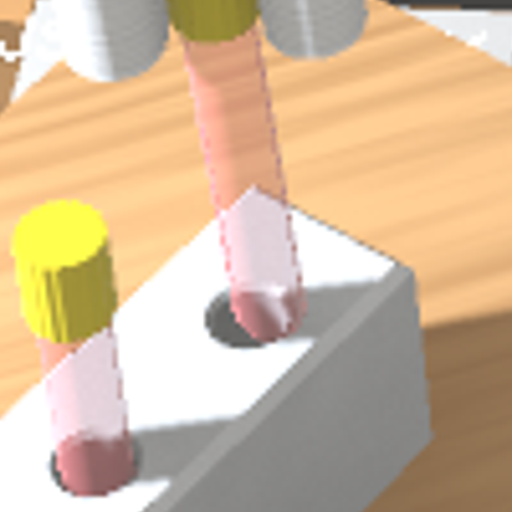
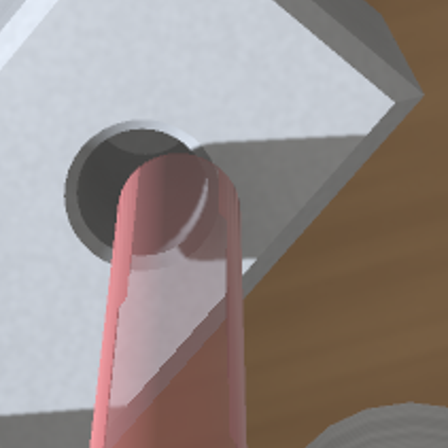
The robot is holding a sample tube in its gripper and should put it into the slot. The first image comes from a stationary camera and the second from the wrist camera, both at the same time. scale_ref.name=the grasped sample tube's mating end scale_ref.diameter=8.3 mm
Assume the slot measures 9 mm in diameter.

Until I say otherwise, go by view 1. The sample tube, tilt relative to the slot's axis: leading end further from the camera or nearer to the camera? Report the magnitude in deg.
further, 5°
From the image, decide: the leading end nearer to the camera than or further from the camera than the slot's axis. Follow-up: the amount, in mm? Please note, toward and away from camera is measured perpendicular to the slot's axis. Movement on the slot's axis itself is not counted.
nearer, 0.8 mm
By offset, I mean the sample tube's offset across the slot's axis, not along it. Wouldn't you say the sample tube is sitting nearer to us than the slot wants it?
Yes
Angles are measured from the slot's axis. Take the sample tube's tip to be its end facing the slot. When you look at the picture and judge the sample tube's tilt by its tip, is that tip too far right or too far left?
The tip is too far right.
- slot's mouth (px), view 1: (250, 315)
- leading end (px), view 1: (271, 314)
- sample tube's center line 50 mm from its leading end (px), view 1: (221, 39)
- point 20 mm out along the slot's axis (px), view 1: (234, 196)
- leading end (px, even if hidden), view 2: (179, 206)
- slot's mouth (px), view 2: (142, 195)
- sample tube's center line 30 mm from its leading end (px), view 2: (170, 397)
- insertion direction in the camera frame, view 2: [0.00, -0.29, 0.96]
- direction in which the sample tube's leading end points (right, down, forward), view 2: [0.02, -0.38, 0.93]
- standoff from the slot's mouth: 0.5 mm
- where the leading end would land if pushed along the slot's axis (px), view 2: (179, 204)
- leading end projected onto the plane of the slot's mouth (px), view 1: (271, 317)
